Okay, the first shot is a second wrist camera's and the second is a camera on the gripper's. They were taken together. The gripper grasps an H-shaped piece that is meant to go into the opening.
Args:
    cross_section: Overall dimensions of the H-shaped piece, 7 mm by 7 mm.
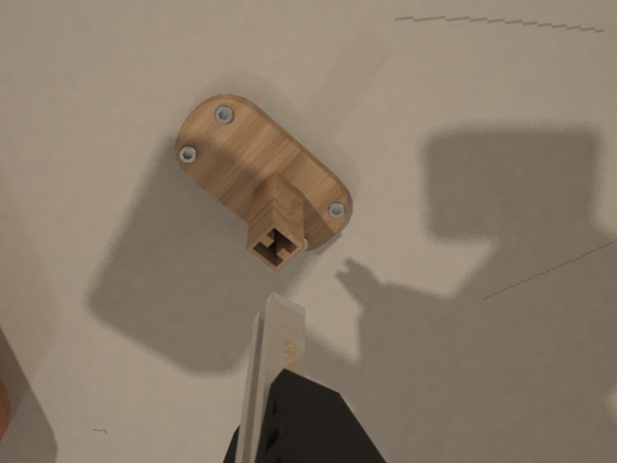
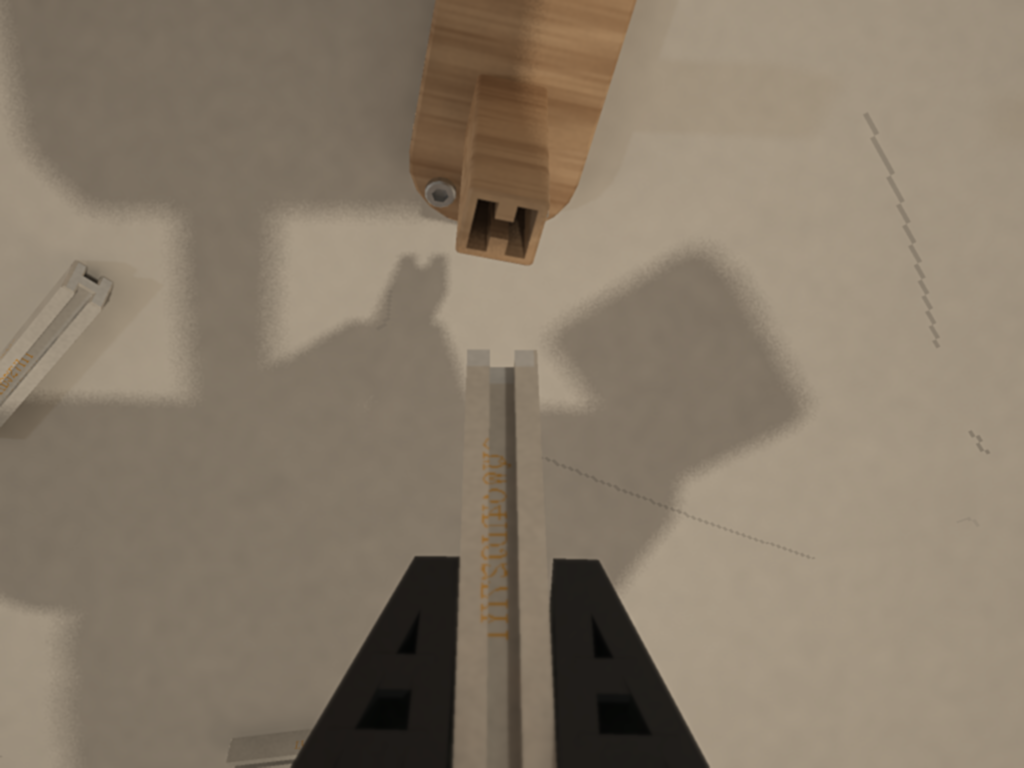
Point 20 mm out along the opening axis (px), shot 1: (273, 300)
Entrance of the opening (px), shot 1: (275, 247)
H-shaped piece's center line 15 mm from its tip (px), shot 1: (276, 362)
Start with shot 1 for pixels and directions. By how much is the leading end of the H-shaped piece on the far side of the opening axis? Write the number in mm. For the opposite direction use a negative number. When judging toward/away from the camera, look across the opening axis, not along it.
+0.1
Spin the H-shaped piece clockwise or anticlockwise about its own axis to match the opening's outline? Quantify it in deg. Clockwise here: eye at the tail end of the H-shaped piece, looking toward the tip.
Clockwise, 11.7°
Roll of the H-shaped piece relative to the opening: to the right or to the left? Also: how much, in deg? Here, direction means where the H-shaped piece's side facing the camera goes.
Left, 11.7°
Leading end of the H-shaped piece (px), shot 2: (501, 374)
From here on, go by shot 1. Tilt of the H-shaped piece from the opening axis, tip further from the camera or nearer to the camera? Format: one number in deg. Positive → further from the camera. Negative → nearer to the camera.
+2.5
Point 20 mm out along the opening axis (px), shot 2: (497, 341)
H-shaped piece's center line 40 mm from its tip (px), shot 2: (503, 730)
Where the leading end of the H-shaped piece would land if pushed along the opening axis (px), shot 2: (506, 237)
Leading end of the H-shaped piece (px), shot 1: (279, 312)
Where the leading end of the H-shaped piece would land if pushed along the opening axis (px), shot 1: (280, 248)
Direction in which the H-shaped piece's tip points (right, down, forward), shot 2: [-0.01, -0.66, 0.75]
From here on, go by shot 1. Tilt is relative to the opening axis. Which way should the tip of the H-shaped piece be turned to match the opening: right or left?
Left
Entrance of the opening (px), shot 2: (501, 229)
